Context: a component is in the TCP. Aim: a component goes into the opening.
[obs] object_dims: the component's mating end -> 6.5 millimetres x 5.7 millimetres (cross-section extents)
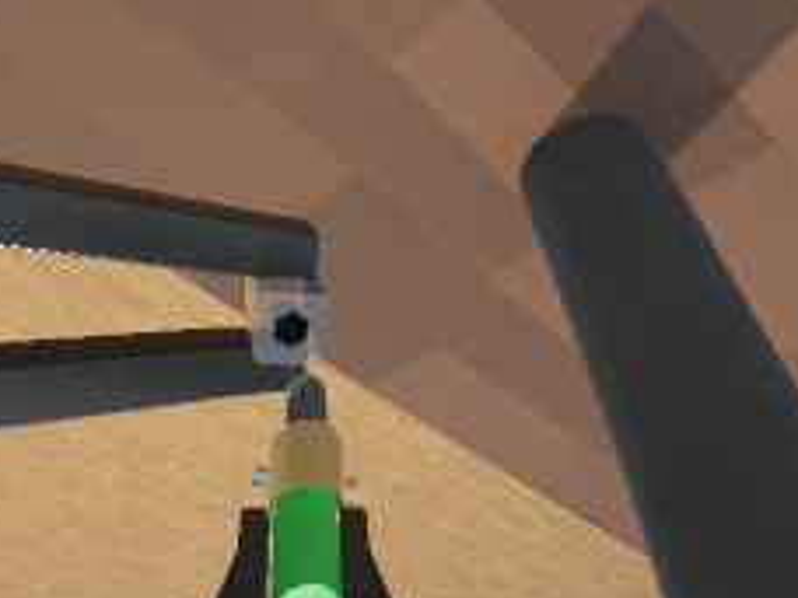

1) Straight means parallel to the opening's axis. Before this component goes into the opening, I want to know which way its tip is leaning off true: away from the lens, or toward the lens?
Toward the lens
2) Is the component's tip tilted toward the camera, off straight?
Yes.
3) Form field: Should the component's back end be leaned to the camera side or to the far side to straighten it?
The back end should be leaned 12° to the camera side.
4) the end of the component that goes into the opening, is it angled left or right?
right
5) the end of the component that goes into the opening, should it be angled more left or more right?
left
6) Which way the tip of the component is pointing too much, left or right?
It points too much to the right.
